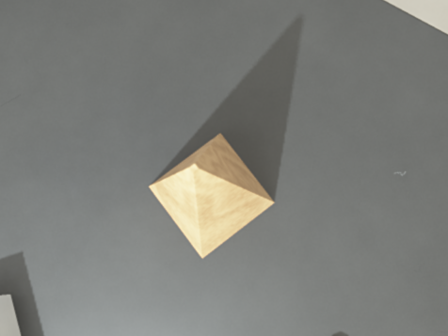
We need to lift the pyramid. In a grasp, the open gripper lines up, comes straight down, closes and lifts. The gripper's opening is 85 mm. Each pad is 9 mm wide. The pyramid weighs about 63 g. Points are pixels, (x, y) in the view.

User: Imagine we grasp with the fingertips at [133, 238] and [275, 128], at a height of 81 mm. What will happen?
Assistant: It's held firmly, and lifts cleanly.
